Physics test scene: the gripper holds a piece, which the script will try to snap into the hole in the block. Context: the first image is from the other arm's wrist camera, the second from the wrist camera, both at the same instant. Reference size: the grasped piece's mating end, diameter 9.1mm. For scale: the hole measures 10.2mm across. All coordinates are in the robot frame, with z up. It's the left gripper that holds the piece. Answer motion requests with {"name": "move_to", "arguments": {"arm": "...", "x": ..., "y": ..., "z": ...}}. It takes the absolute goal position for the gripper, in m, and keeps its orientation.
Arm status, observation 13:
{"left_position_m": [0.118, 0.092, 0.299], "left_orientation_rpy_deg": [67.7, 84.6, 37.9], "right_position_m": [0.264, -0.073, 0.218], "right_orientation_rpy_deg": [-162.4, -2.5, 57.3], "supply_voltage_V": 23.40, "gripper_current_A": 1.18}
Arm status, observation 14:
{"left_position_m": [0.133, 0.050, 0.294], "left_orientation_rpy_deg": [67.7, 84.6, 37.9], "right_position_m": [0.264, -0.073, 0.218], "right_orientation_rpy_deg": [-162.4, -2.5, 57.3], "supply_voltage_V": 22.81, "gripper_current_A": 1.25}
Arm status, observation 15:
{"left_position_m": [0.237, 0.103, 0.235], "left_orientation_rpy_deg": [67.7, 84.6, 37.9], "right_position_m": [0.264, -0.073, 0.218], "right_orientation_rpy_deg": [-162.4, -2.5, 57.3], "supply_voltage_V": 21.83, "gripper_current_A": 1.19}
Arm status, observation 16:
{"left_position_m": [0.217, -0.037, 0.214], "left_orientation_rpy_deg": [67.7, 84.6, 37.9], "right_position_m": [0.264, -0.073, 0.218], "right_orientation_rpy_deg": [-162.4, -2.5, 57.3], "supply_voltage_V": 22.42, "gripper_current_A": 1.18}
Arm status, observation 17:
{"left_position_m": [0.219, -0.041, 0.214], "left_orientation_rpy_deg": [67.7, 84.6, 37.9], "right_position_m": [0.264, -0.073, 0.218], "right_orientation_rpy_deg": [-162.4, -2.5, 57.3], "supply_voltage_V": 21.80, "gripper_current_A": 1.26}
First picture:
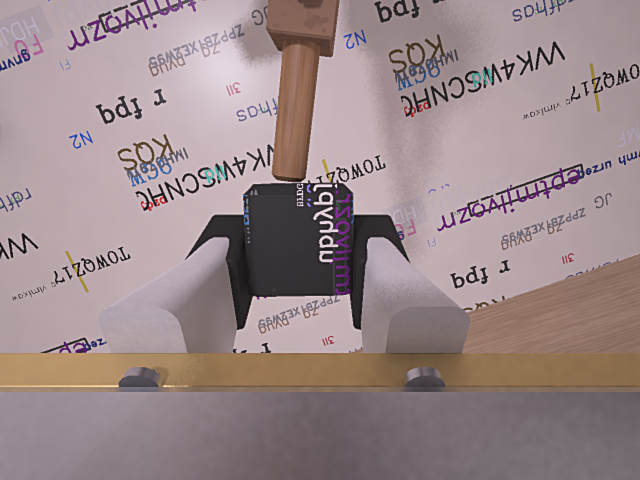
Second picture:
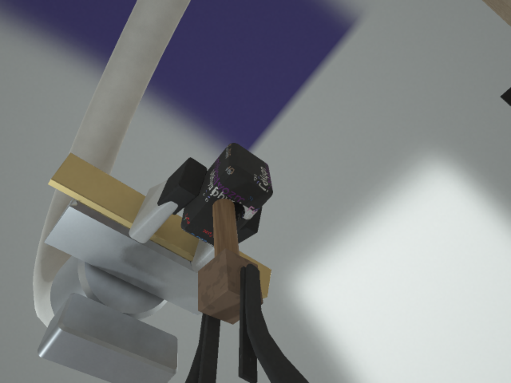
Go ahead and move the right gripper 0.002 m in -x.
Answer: {"name": "move_to", "arguments": {"arm": "right", "x": 0.262, "y": -0.073, "z": 0.218}}
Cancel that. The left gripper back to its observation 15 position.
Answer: {"name": "move_to", "arguments": {"arm": "left", "x": 0.237, "y": 0.103, "z": 0.235}}
